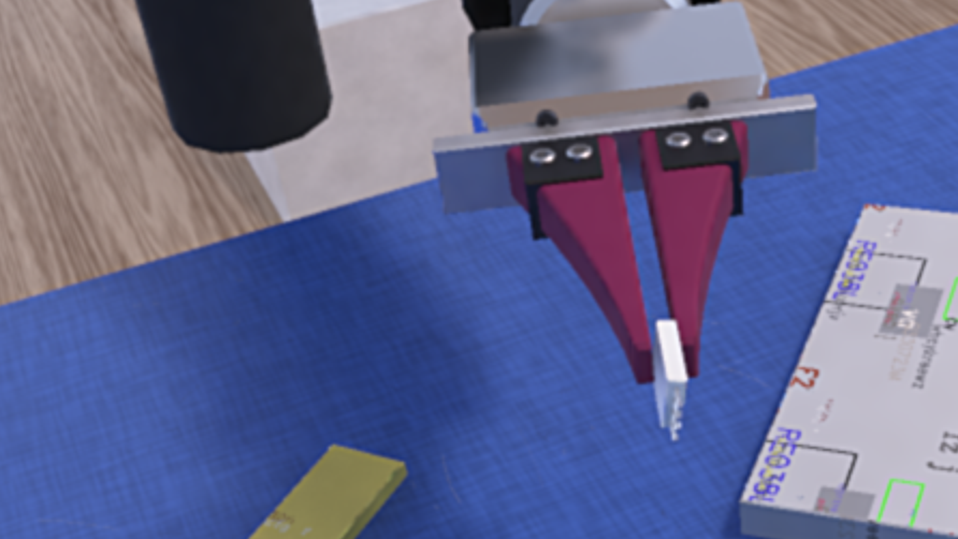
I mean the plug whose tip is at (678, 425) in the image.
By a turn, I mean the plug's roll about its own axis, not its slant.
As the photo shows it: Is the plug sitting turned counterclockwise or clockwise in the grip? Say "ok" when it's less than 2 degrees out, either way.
Clockwise
